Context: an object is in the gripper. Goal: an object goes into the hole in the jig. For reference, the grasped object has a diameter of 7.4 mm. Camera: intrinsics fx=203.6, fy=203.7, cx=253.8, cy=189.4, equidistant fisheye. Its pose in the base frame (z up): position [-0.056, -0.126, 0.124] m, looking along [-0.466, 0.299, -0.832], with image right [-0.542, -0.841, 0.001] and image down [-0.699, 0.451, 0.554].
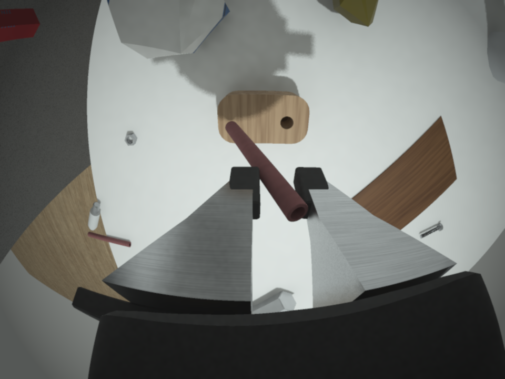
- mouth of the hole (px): [286, 122]
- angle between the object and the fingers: 21.0°

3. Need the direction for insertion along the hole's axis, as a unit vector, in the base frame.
[0.00, 0.00, -1.00]

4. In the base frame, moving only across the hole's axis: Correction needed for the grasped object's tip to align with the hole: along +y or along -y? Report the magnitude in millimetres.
28 mm -y

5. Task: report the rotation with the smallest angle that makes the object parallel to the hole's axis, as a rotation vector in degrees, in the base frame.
[-15, 15, 0]
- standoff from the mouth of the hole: 11 mm

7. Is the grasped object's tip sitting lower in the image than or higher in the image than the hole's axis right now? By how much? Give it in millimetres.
0 mm
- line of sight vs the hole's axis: 17.2°
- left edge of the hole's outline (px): [280, 122]
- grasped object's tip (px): [231, 127]

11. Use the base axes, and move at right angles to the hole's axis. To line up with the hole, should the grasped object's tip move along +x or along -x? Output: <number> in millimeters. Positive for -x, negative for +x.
19

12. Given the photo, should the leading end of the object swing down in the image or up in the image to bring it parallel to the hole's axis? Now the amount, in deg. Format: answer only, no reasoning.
4.7° down

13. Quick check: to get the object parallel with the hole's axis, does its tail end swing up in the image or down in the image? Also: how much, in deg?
4.7° up

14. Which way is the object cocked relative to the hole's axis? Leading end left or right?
left

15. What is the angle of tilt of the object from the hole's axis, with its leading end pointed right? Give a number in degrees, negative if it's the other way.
-20.7
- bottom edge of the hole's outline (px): [286, 129]
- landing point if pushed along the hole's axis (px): [233, 122]
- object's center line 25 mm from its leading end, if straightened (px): [226, 141]
